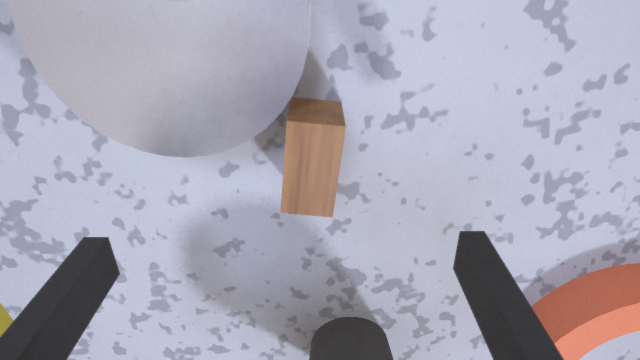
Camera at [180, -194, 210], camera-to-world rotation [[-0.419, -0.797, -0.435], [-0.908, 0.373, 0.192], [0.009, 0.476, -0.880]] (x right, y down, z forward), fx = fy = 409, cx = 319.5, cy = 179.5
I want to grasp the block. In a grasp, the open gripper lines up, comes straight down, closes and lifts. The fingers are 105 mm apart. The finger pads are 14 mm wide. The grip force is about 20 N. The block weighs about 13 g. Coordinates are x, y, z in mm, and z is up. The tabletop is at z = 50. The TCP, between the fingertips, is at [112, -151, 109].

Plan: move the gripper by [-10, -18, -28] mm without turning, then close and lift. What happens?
The fingers miss it, and close on air.
